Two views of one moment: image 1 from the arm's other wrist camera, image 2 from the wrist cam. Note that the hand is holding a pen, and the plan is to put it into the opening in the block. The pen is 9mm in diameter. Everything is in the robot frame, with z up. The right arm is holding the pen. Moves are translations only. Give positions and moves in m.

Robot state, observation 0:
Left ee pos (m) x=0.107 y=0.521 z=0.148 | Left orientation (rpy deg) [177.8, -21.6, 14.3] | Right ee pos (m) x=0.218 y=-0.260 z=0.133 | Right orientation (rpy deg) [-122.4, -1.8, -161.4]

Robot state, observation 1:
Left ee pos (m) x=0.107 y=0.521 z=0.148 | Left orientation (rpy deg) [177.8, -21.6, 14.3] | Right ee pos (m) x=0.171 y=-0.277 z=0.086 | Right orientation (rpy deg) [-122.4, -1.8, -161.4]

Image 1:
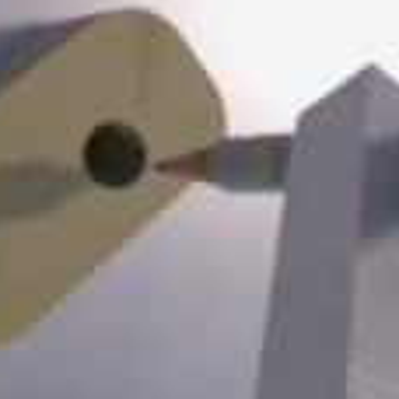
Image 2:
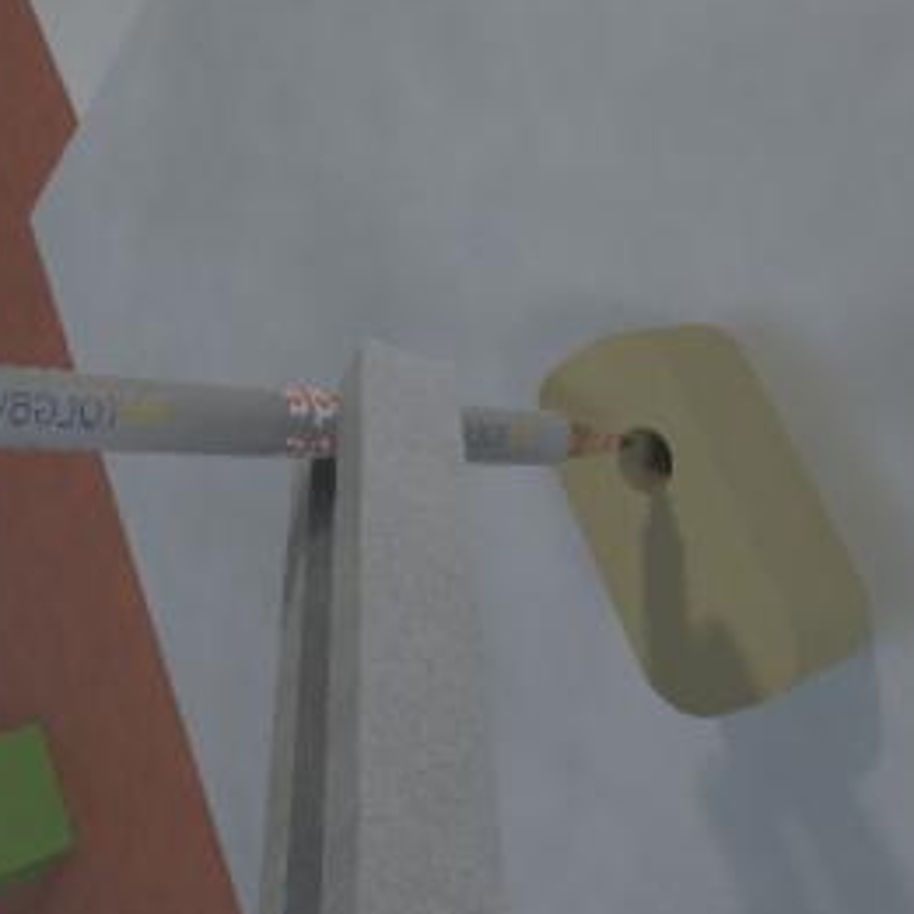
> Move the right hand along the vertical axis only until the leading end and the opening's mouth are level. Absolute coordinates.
x=0.171 y=-0.277 z=0.080
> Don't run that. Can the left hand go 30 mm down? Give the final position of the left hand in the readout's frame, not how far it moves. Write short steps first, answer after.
Now at x=0.107 y=0.521 z=0.148
Move by x=0.000 y=0.000 z=-0.030
x: 0.107 + 0.000 = 0.107
y: 0.521 + 0.000 = 0.521
z: 0.148 - 0.030 = 0.118
Answer: x=0.107 y=0.521 z=0.118
